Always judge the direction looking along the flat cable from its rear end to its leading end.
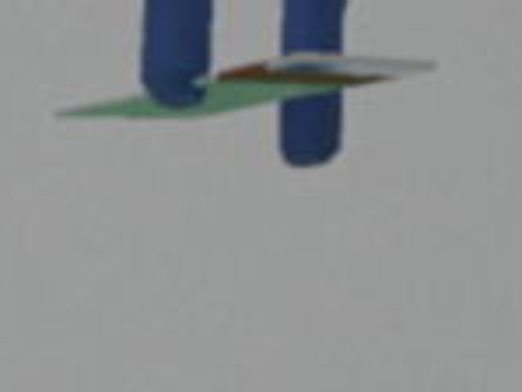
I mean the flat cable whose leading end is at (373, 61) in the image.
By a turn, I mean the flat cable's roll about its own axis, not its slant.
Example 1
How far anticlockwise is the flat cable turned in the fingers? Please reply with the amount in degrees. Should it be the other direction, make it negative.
-15
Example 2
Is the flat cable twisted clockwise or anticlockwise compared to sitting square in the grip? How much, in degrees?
15 degrees clockwise
